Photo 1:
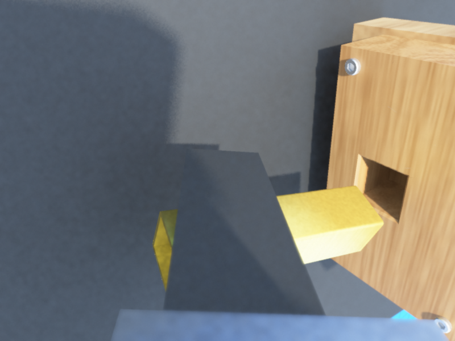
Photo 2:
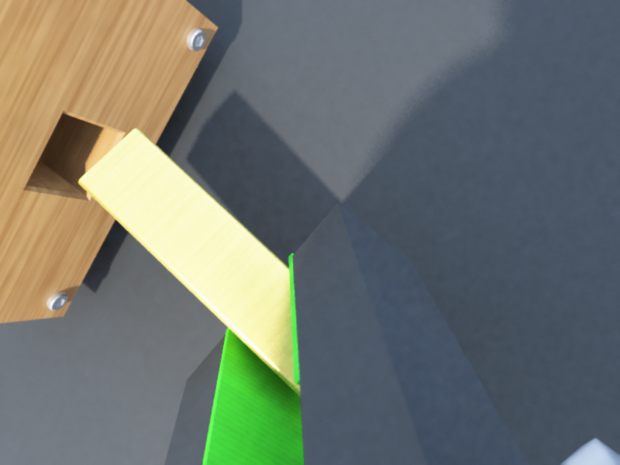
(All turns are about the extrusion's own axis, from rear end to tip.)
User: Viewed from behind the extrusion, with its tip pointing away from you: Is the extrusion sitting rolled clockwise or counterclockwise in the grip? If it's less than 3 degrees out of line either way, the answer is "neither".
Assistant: Clockwise
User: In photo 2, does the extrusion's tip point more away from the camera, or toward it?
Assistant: Away
